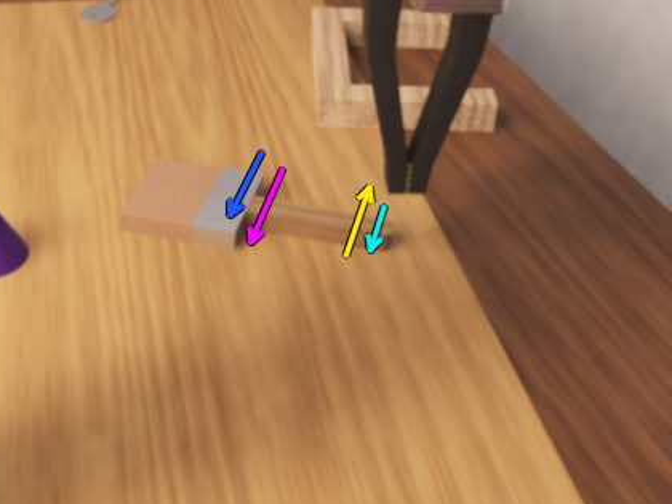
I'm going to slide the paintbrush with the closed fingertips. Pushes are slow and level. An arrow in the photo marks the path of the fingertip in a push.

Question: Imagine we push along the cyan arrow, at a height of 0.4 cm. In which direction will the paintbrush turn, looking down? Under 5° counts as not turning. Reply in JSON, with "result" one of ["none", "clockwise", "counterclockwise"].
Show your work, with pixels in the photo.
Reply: The push goes from (384, 206) to (370, 250).
In the photo, it goes mostly down.
The center of mass is at (232, 208).
The push's line passes right of the center of mass.
Pushing down, right of the center of mass, turns it clockwise.
Answer: {"result": "clockwise"}
